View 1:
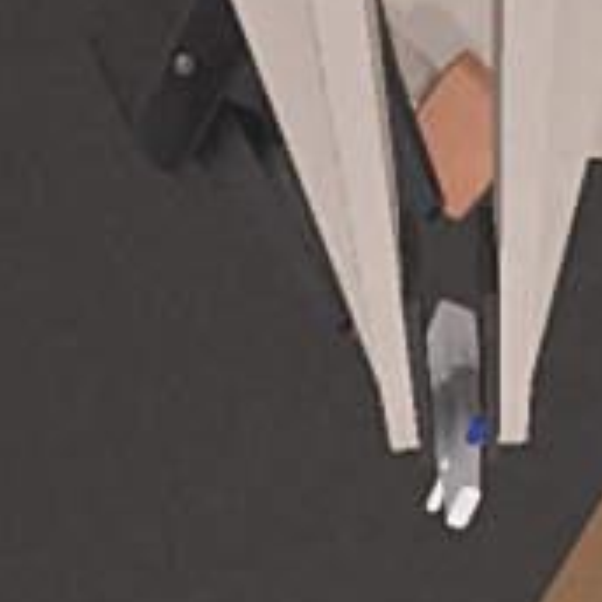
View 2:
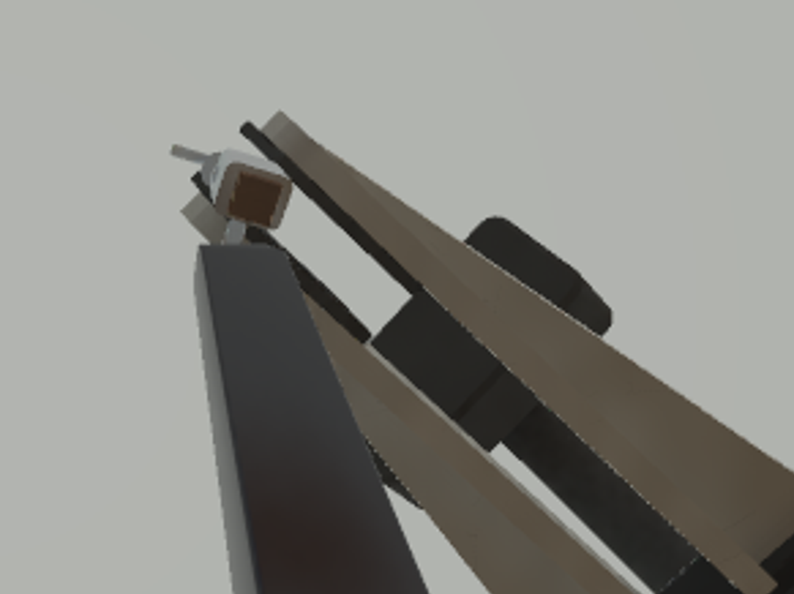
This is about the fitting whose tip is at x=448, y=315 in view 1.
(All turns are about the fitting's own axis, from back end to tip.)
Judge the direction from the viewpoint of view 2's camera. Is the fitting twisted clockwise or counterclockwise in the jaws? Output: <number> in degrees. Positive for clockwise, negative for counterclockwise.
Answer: -26
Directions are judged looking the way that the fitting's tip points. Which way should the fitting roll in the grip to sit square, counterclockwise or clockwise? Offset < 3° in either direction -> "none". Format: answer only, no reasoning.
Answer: counterclockwise
